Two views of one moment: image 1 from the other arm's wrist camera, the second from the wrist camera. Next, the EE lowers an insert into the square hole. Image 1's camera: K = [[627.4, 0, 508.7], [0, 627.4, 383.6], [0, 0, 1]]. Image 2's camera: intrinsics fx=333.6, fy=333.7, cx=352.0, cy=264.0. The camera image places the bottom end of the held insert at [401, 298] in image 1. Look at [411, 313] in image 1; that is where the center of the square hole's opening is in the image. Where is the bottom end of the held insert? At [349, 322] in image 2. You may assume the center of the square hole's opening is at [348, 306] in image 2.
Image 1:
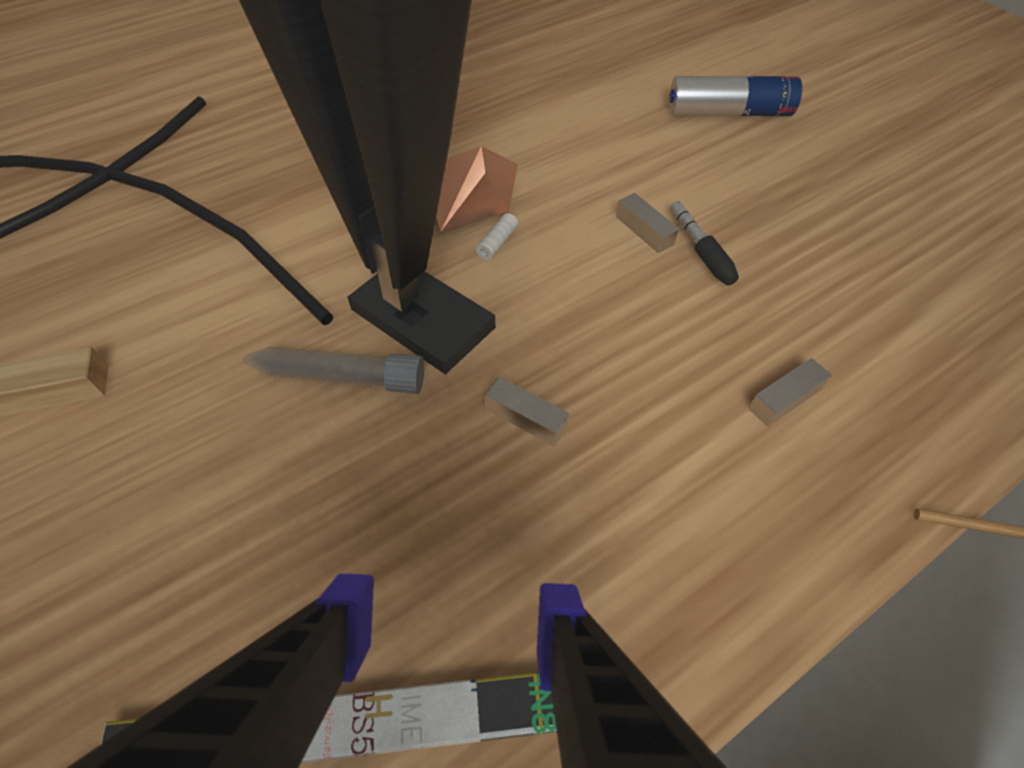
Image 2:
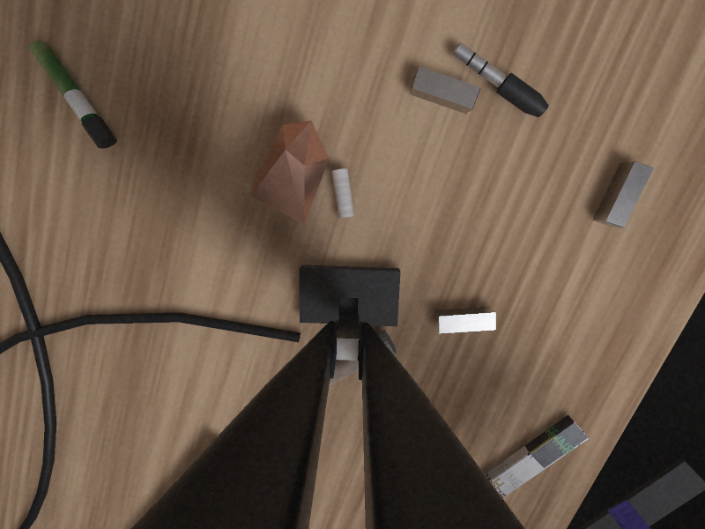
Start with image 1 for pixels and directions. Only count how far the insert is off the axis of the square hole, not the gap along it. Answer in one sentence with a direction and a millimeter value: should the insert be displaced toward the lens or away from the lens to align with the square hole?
It should be displaced 4 mm away from the lens.
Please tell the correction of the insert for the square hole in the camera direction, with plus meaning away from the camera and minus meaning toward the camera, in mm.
+4 mm
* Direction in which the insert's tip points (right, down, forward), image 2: [0.01, -0.20, 0.98]
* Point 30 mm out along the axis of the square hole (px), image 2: [345, 326]
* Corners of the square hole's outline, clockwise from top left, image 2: [339, 297], [358, 298], [357, 316], [338, 315]
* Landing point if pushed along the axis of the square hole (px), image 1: [406, 320]
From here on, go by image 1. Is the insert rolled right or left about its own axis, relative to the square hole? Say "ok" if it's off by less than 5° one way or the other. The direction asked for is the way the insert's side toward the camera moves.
ok
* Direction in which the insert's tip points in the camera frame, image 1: [-0.02, 0.55, 0.83]
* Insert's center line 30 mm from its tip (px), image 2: [347, 347]
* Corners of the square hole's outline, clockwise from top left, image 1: [392, 314], [410, 299], [429, 311], [411, 327]
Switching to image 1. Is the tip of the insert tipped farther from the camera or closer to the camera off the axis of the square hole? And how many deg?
Farther, 1°
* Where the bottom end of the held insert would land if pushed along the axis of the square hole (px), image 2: [350, 313]
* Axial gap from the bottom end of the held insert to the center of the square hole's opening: 14 mm
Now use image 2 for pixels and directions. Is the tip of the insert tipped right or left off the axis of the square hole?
Left
